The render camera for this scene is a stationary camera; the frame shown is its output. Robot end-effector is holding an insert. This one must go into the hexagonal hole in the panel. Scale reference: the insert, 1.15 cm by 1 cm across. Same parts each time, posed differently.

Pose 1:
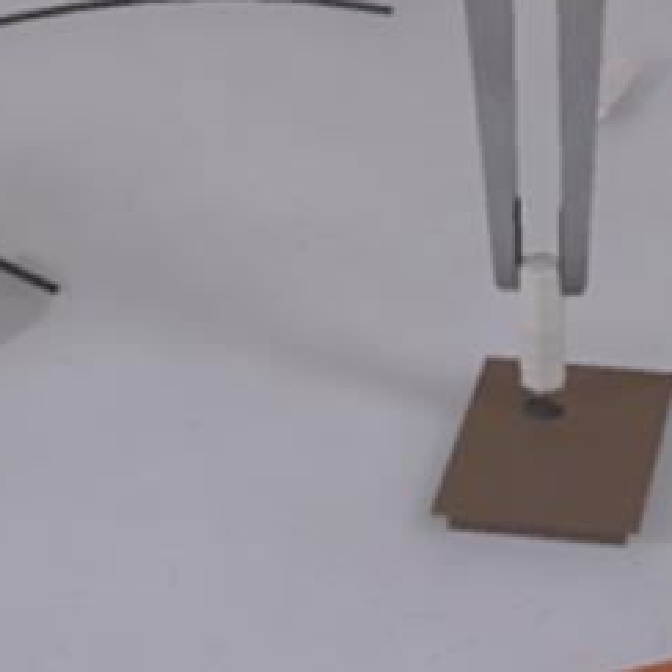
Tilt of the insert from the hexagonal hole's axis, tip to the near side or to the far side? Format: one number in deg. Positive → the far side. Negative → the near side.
0.0
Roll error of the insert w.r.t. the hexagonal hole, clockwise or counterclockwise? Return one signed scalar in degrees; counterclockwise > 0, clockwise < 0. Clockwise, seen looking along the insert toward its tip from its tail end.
0.0

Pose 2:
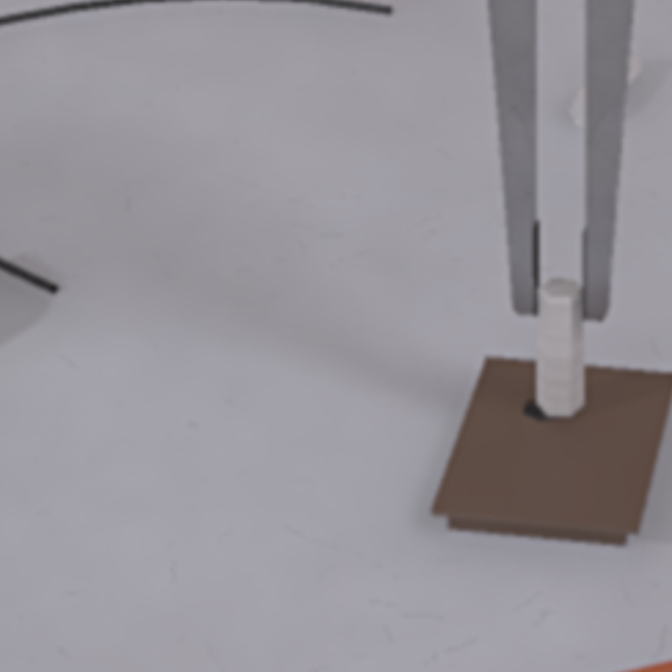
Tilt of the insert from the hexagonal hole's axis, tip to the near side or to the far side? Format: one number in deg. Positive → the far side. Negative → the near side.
+0.2
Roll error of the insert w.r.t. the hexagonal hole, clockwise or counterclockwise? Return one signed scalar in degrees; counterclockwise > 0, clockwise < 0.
-23.9
